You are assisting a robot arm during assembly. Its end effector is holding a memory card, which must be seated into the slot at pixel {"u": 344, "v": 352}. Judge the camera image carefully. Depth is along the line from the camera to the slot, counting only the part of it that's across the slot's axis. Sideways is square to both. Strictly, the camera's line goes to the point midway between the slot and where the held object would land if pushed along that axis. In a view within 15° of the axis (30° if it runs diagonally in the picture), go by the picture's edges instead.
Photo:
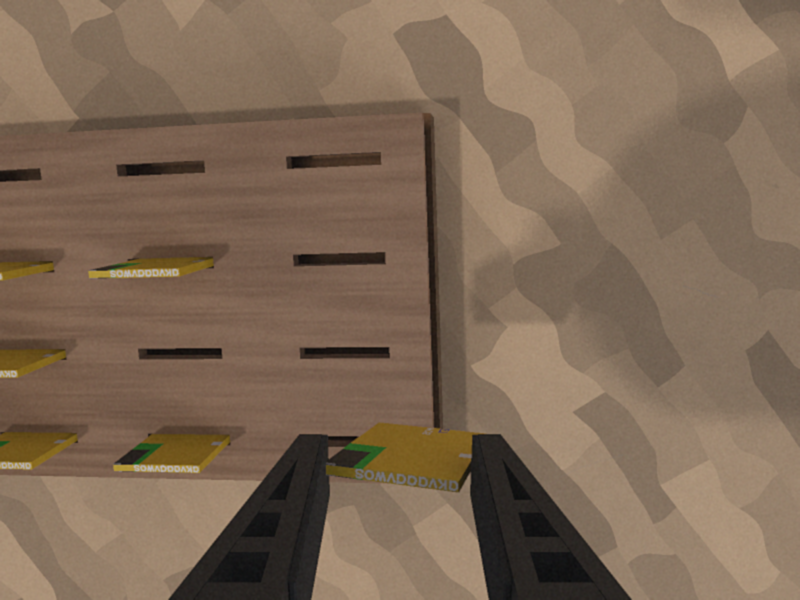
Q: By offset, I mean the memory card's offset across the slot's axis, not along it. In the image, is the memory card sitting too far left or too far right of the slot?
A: Right
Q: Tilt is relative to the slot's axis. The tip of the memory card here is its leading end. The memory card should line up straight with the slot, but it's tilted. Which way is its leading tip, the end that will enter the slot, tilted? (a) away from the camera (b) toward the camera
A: a
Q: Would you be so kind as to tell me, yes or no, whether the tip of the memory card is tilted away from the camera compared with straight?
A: Yes
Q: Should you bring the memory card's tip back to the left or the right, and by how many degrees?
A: The left, 11°
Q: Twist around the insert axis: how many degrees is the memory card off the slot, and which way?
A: 3°, clockwise
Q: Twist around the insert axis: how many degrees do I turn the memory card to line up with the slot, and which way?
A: 3°, counterclockwise
